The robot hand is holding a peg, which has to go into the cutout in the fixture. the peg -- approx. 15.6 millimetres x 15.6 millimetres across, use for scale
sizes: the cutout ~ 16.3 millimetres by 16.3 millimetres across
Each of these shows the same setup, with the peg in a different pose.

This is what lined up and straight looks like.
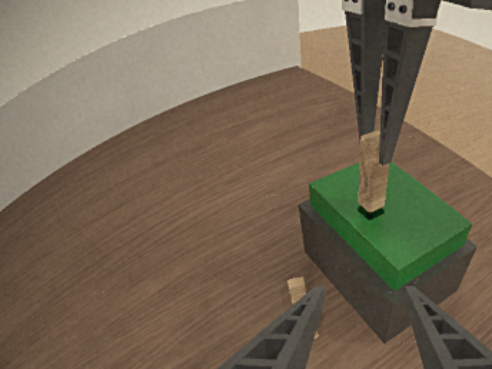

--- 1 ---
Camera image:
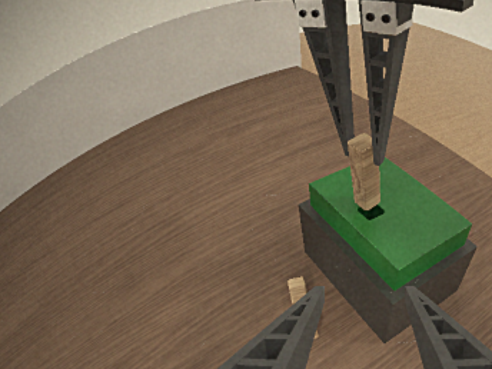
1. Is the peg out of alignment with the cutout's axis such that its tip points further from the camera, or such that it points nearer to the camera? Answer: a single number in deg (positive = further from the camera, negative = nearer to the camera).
5.9

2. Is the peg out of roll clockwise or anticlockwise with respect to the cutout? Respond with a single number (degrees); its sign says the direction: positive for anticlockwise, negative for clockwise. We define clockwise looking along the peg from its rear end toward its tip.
3.0

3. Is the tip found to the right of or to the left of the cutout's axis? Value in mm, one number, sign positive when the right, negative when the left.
-3

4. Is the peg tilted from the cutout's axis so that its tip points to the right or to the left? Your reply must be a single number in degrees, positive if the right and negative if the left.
5.3

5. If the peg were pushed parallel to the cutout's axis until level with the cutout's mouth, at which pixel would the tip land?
(367, 205)

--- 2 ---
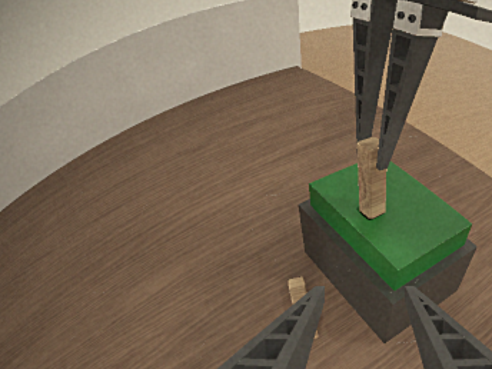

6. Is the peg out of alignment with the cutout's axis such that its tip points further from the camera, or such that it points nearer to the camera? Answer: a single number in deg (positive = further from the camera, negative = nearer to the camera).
-4.6

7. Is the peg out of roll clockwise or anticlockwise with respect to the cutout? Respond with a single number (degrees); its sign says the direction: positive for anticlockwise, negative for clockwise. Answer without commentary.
-1.9

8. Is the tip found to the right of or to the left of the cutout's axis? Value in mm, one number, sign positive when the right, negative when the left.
1

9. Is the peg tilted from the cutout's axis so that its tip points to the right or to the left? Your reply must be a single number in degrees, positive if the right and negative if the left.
3.9

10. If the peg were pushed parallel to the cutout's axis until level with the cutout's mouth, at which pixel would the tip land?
(372, 211)

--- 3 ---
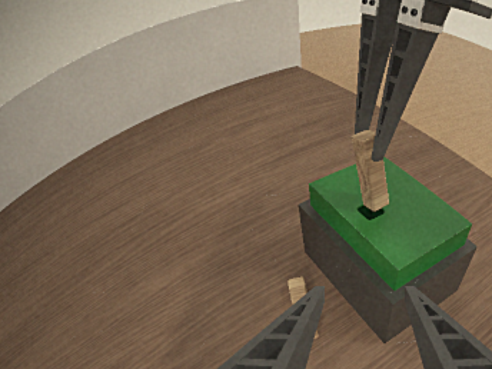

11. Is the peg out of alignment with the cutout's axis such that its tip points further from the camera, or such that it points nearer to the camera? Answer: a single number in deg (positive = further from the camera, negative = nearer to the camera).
-7.6

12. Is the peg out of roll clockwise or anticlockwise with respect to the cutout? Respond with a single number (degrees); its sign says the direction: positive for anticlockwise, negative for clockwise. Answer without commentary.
-1.7

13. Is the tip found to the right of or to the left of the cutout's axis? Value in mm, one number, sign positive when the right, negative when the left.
4

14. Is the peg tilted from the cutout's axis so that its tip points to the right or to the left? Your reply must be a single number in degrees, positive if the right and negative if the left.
11.4

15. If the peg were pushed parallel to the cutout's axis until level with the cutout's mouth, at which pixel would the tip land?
(376, 206)

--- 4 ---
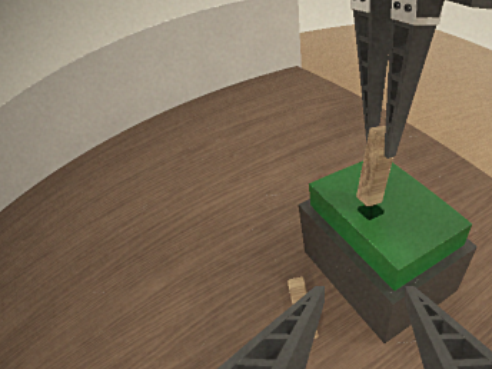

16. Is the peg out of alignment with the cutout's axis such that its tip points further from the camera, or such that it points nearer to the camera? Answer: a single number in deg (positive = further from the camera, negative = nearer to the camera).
-5.7

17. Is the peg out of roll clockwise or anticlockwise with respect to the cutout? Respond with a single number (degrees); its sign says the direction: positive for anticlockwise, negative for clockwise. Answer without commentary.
-1.4

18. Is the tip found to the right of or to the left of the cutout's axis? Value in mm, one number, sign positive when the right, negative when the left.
-2

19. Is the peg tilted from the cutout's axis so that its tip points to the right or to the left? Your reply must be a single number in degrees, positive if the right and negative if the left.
-6.8

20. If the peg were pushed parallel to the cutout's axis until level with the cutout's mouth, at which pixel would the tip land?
(368, 205)

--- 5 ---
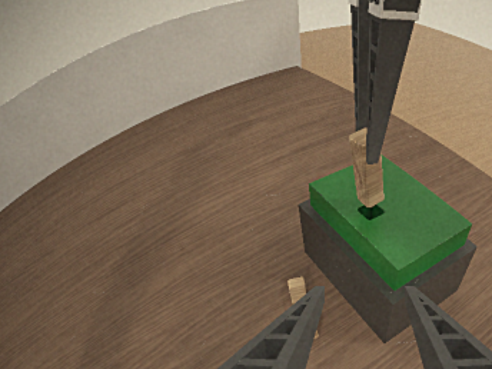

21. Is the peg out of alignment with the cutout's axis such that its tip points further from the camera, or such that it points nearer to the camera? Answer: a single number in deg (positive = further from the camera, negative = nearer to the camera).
5.9

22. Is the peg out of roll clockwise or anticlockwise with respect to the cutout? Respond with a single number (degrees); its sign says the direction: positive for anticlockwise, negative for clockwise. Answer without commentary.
-2.3

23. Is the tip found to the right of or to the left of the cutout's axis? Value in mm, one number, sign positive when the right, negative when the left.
-1

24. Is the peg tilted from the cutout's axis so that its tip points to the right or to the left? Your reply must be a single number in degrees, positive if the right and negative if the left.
6.7

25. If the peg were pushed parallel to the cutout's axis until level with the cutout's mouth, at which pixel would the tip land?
(369, 208)
